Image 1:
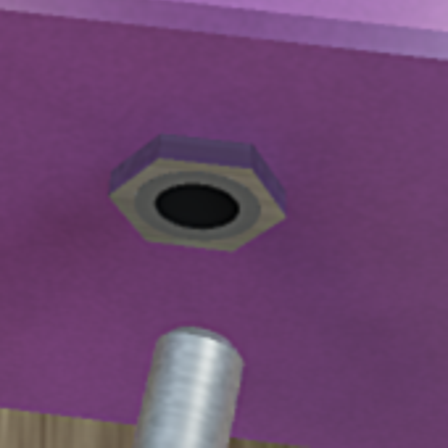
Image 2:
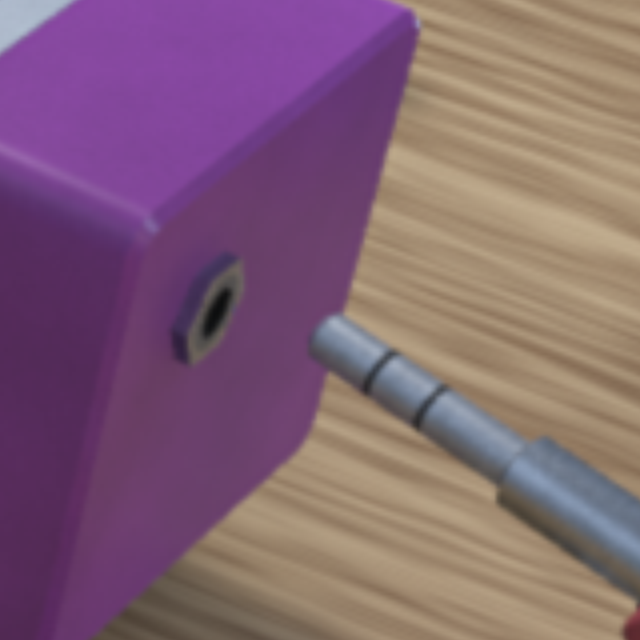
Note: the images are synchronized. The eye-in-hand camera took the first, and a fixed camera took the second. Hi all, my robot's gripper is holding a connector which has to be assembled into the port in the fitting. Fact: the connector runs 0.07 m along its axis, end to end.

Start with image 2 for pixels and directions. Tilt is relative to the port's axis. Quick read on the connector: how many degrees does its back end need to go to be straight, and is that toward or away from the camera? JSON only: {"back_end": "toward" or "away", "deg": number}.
{"back_end": "away", "deg": 4}
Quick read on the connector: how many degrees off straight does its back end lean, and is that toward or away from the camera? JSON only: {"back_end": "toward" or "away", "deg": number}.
{"back_end": "toward", "deg": 4}
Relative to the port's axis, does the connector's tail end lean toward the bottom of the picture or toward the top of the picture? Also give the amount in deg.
9 degrees down
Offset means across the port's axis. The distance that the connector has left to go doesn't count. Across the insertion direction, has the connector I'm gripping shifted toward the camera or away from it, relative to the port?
It has shifted toward the camera.
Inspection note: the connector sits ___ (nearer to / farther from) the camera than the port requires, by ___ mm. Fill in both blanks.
Nearer to, 1.3 mm
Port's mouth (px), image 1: [197, 206]
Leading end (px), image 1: [202, 341]
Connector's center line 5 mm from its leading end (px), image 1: [187, 409]
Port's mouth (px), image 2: [216, 312]
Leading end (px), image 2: [320, 331]
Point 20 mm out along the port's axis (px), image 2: [364, 381]
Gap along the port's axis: 13.0 mm
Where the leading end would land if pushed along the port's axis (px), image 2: [224, 288]
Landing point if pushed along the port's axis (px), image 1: [209, 185]
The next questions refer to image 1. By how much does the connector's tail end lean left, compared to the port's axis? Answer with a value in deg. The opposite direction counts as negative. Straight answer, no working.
9
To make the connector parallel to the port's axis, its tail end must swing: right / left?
Right
